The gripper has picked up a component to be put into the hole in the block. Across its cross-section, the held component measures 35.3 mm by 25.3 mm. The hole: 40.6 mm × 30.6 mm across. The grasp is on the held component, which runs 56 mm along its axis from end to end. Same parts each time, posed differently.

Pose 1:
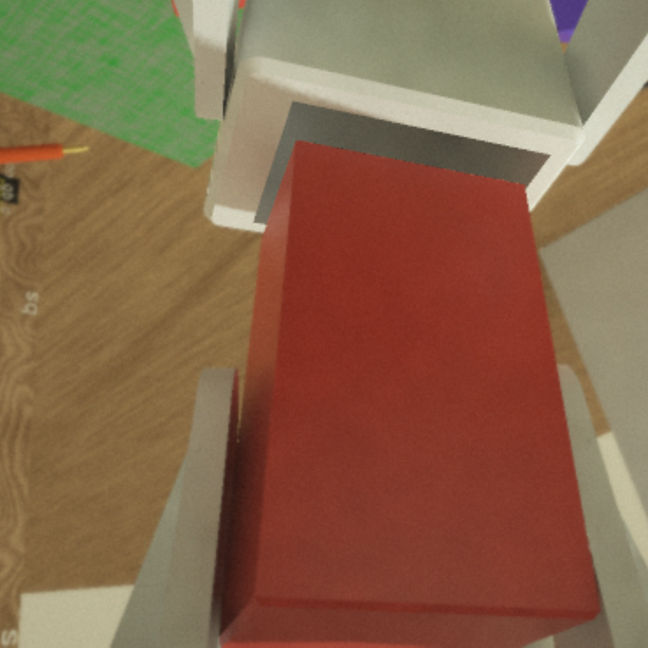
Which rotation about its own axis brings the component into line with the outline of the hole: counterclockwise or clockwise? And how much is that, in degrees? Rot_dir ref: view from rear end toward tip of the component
0°
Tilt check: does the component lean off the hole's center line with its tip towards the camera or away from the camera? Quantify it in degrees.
0°
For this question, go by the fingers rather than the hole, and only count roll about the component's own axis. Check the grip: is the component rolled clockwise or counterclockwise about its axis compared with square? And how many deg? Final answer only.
Clockwise, 12°
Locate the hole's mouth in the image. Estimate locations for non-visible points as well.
(395,190)
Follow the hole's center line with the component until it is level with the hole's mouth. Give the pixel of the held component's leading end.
(387,190)

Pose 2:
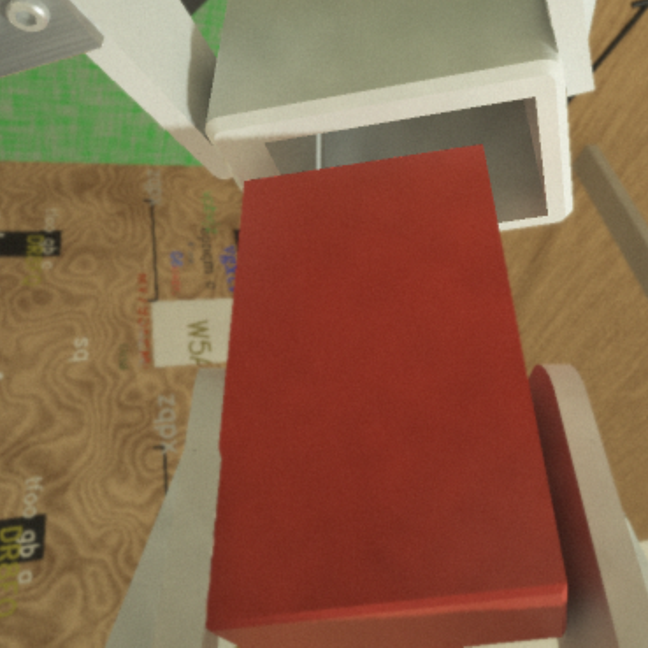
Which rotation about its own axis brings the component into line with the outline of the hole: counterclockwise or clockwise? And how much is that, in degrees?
Counterclockwise, 3°
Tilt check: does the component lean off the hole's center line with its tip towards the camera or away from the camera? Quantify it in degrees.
Away, 1°
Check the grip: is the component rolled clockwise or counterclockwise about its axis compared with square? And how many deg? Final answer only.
Counterclockwise, 15°
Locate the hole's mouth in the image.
(416,181)
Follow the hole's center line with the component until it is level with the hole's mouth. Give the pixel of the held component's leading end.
(376,187)

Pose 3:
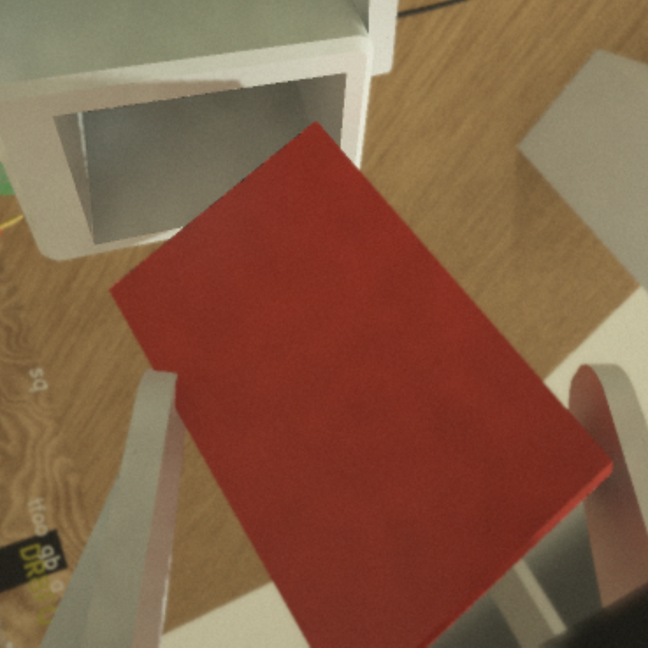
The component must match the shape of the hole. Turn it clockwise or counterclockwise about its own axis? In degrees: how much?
Clockwise, 25°
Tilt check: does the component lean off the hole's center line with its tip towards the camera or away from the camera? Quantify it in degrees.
Towards, 3°
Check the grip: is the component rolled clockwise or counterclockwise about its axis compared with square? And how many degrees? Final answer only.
Counterclockwise, 24°
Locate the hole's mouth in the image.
(215,162)
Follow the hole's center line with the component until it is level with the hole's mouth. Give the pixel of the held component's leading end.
(235,172)

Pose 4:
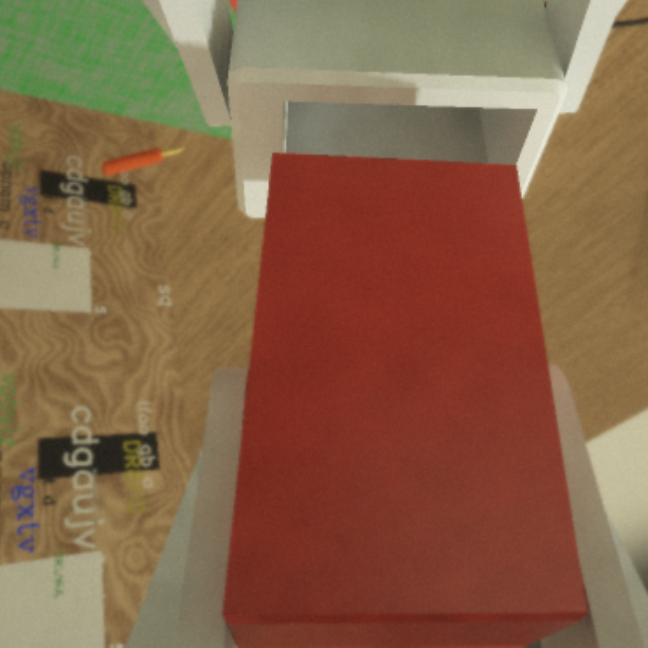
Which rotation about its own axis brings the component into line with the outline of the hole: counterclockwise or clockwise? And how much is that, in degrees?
0°
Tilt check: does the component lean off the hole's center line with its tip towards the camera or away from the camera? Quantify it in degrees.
0°
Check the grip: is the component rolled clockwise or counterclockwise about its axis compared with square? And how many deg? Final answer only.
0°
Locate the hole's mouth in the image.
(401,163)
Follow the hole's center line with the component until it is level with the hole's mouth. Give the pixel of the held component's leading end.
(383,144)
